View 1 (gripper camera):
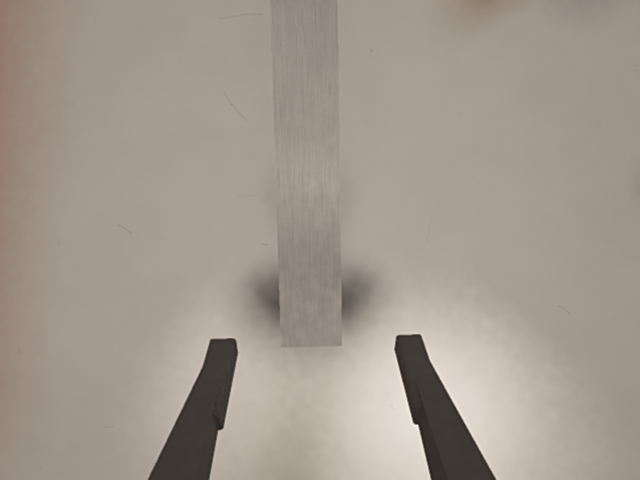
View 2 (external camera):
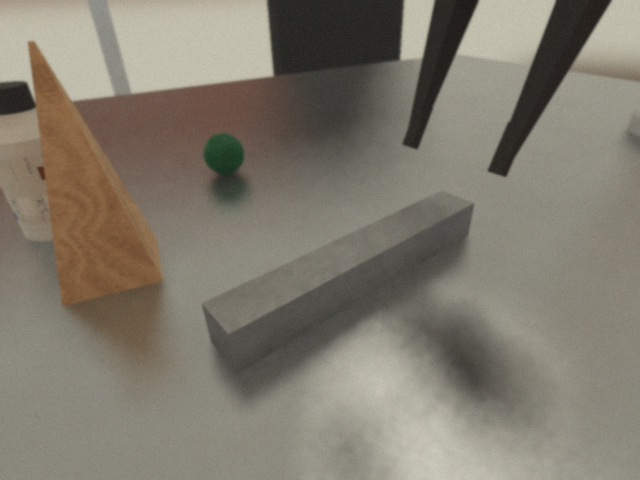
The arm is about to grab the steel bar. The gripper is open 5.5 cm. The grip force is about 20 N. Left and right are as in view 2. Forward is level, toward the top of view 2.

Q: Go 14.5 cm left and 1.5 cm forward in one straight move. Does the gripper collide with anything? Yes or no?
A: No
